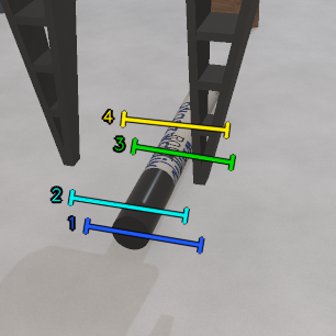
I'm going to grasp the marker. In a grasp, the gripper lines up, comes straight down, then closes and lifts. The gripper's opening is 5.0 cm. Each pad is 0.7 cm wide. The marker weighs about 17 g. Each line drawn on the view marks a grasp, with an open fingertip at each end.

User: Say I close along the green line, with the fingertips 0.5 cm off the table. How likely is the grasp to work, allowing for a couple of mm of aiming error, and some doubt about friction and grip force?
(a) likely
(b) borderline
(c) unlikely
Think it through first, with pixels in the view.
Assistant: Open fingertips: [134, 146] and [232, 162]
Way in: clear.
The fingers overlap it by 1.1 cm from their tips.
Width at the pads: 1.6 cm
Once gripped, the pads press on it head-on.
Weight: about 17 g
Center of mass: [173, 151], 0.3 cm horizontally from the middle of where it's gripped
The pads can hold that.
Answer: a
